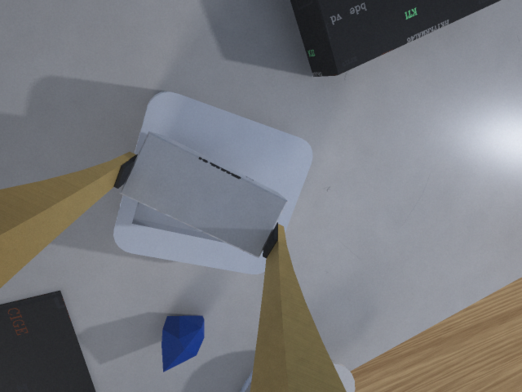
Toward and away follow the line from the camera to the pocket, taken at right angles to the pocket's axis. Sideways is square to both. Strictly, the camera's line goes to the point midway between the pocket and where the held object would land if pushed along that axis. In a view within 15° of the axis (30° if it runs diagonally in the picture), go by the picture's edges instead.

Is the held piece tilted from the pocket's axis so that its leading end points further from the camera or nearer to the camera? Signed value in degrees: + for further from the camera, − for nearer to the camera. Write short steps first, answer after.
Leading end at (210, 188)
30 mm back along its center line: (205, 196)
If it were straight, that would be at (223, 210)
The difference has a component of 18.3 px nearer to the camera
At about 2.44 px/mm, that's 18.3 / 2.44 = 7.5 mm
Its rear end leans asin(7.5 / 30) = 14° that way, so its leading end points further from the camera
=> 14
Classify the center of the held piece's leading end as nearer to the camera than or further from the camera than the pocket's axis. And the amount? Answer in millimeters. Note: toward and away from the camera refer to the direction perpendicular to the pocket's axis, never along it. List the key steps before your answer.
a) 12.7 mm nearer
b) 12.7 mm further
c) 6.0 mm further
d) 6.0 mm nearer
Leading end at (210, 188), pocket at (198, 212)
Gap along the axis ≈ 12.3 mm
Pushed straight in, it lands at (206, 182)
Its miss has a component of 23.8 px nearer to the camera
Scale that way ≈ 1.88 px/mm
Offset = 23.8 / 1.88 = 12.7 mm
=> a
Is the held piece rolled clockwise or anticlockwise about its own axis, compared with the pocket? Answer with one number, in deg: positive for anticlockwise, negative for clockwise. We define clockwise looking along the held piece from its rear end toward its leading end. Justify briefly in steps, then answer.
Across its leading end, its midline runs from (154, 161) to (264, 215)
Matched to the pocket, that would run from (151, 170) to (267, 206)
So it's rolled about 9° clockwise
=> -9
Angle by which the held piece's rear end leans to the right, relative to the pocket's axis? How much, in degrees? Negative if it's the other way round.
-7
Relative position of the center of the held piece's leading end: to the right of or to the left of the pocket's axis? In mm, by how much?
Right, 10.0 mm
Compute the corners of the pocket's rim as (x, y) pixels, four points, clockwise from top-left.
(146, 171), (259, 201), (243, 246), (131, 223)
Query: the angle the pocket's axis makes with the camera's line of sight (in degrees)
21°
